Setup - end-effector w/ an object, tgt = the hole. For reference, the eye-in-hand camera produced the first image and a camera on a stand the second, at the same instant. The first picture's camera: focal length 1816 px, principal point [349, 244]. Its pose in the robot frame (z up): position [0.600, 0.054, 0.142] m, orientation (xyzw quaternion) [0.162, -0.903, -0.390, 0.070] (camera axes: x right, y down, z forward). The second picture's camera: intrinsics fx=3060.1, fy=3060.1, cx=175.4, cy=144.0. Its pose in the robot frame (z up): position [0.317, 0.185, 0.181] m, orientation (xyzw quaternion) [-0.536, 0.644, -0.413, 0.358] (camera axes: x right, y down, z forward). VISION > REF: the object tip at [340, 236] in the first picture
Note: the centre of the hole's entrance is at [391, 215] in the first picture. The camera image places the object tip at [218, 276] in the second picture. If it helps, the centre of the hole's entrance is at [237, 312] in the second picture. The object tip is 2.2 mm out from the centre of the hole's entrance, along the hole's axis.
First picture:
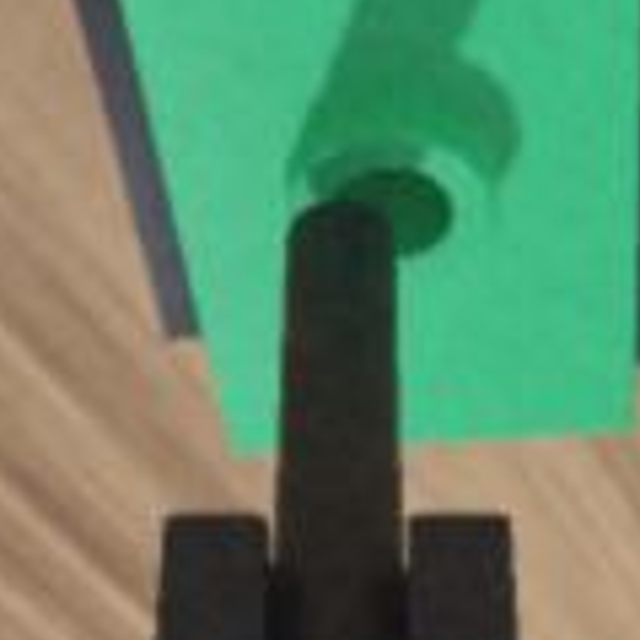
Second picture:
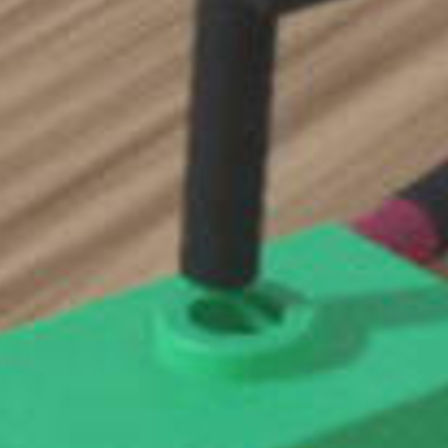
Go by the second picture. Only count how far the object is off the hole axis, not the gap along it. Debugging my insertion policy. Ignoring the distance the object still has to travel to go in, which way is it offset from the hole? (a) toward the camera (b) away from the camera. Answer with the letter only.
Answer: b

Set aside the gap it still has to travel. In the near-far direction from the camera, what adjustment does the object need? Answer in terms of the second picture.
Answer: Move it nearer the camera.

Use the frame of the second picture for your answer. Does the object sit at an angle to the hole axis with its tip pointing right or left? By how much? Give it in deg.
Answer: 4.4 degrees left
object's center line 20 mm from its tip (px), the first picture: [339, 455]
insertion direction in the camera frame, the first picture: [0.00, -0.73, 0.69]
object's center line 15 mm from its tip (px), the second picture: [229, 125]
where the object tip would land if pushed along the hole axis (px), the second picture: [219, 297]
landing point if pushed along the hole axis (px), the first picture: [340, 213]
